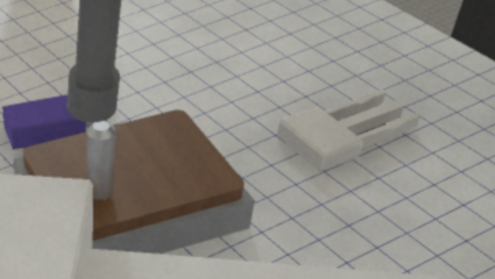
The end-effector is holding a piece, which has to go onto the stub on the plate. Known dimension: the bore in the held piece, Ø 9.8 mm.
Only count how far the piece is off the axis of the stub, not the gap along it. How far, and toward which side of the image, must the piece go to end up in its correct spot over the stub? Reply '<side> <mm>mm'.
right 3.0mm
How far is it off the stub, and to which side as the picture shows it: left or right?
3.0 mm to the left
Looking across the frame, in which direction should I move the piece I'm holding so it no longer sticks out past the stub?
To the right.
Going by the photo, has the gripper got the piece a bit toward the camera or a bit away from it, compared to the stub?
A bit toward the camera, 2.1 mm.
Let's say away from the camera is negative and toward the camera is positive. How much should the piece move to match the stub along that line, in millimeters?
-2.1 mm
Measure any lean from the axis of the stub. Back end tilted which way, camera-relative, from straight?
Toward the camera.
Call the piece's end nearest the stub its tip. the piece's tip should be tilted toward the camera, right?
yes
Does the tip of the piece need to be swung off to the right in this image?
Yes.
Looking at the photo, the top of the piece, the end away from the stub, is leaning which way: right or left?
right
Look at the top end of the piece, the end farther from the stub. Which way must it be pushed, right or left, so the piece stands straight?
Left
